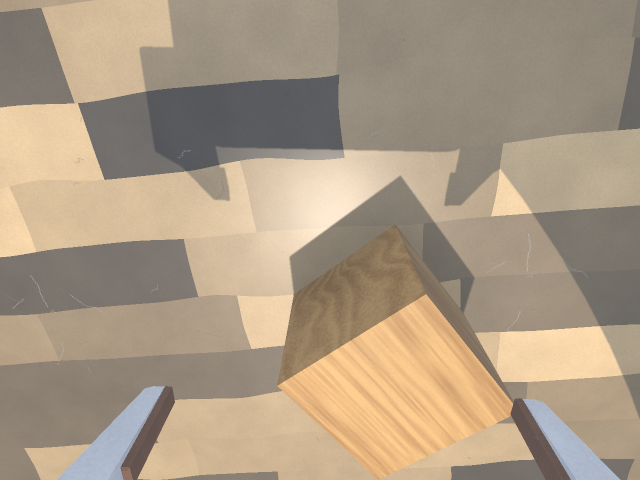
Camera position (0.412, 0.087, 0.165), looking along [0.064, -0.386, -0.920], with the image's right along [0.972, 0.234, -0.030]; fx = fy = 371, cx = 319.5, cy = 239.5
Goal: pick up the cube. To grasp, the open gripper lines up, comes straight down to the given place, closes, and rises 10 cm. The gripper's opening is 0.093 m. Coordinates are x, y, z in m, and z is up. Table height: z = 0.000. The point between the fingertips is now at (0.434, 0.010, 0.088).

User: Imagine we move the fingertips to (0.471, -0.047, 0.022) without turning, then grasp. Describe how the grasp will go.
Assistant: It slips out as the fingers close.

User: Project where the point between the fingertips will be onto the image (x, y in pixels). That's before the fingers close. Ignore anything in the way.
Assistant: (381, 393)

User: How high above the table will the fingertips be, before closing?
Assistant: 0.022 m
